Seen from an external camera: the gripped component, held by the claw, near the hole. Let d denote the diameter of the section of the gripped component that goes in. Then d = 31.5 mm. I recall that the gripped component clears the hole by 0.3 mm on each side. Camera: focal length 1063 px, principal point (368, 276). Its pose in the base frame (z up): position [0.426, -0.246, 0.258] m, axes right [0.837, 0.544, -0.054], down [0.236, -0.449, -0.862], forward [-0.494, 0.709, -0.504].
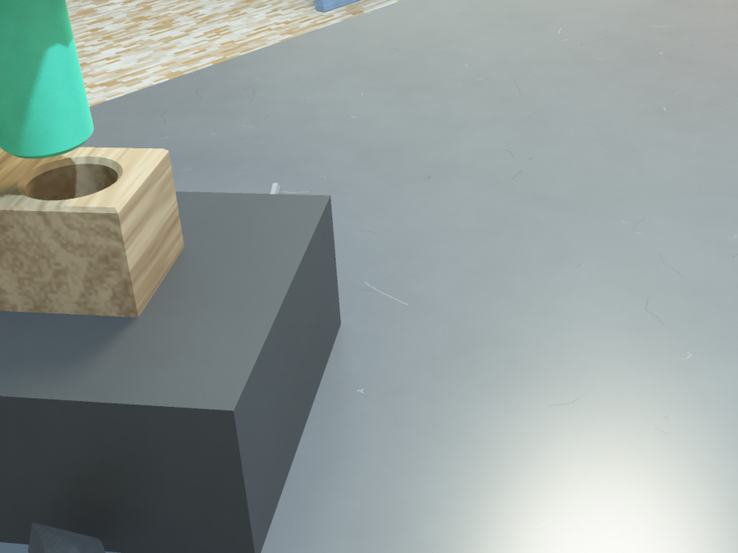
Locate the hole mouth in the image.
(70, 177)
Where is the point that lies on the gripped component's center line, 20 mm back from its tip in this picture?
(34, 85)
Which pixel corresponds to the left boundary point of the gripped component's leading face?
(7, 148)
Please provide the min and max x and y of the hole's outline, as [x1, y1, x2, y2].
[23, 158, 116, 197]
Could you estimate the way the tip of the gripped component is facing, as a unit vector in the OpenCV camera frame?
[0.06, 0.84, 0.54]
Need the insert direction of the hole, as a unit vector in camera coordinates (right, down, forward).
[0.05, 0.86, 0.50]
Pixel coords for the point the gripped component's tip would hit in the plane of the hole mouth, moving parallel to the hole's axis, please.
(57, 180)
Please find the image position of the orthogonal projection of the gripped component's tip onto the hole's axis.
(62, 138)
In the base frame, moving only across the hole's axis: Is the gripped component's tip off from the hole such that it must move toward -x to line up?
No
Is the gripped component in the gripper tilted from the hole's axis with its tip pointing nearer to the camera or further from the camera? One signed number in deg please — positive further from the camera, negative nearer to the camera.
+2.5
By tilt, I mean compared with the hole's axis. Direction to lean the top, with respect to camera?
Away from the camera.
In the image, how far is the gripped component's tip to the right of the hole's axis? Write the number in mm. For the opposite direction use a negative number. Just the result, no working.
-4.6
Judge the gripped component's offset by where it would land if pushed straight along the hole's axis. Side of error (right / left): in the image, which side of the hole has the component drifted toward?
Left
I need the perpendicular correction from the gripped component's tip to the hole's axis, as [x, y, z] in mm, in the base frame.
[2.8, 3.7, 0.0]
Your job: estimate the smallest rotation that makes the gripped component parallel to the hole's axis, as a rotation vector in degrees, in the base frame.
[-3, -1, 0]
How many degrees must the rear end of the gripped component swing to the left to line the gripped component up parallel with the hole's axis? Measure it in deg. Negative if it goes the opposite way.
-1.3
